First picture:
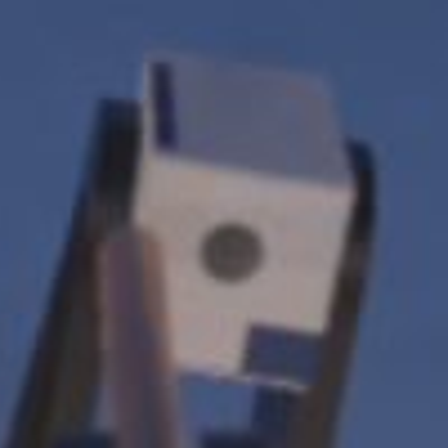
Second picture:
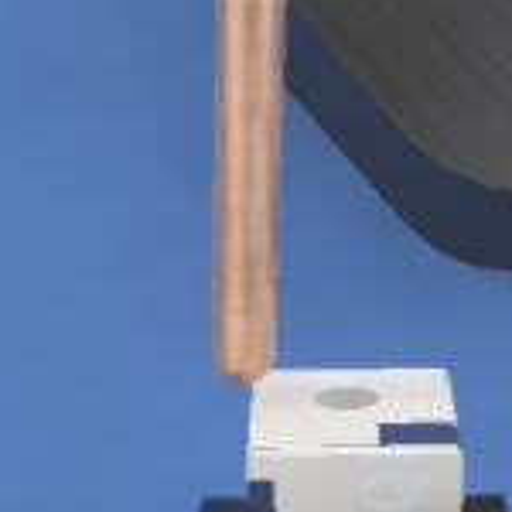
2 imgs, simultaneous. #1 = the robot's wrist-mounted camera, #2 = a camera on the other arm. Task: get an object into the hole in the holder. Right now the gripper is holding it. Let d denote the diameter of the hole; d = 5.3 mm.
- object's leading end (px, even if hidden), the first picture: (130, 241)
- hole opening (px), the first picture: (231, 253)
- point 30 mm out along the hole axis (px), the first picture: (250, 416)
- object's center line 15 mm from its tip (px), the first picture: (138, 339)
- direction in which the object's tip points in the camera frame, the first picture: [-0.06, -0.45, 0.89]
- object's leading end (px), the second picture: (242, 381)
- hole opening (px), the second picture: (345, 398)
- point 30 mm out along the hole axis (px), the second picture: (341, 24)
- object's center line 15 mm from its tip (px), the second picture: (246, 205)
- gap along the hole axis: 1.5 mm
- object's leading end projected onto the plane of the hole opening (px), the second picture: (242, 398)
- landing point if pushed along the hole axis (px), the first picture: (130, 234)
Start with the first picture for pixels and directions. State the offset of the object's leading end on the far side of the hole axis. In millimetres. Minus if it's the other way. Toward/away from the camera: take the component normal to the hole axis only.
-2.2
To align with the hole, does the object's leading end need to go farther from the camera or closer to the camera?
farther
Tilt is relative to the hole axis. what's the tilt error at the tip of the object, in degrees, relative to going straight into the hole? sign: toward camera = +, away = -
+7°
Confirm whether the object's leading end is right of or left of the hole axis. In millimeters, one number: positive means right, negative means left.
-7.9
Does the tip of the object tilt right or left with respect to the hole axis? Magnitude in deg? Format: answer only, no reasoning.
1 degree left
